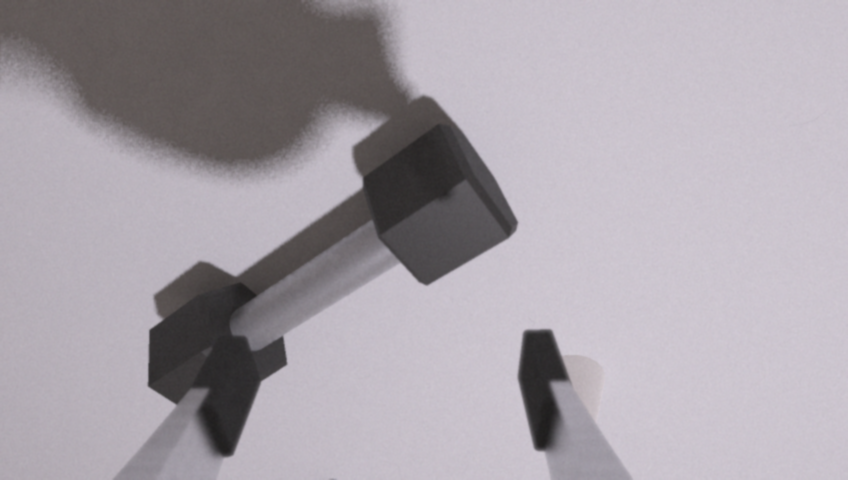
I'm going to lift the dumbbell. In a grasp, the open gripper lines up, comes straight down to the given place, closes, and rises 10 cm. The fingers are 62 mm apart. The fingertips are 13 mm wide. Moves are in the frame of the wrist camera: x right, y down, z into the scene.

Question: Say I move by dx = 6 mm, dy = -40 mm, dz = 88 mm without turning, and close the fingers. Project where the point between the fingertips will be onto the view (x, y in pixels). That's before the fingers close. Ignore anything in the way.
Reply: [418, 210]

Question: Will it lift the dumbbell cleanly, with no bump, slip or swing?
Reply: No
